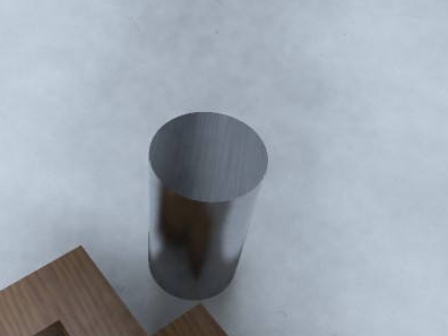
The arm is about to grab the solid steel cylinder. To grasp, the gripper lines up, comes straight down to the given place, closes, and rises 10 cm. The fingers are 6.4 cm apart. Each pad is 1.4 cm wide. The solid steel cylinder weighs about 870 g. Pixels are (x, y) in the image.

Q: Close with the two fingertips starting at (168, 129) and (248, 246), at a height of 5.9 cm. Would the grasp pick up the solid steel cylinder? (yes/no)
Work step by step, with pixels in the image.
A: Way in: clear.
The fingers overlap it by 1.9 cm from their tips.
Width at the pads: 4.2 cm
Once gripped, the pads press on it head-on.
Weight: about 870 g
Center of mass: (199, 215), 0.1 cm horizontally from the middle of where it's gripped
The pads can hold that.
Answer: yes
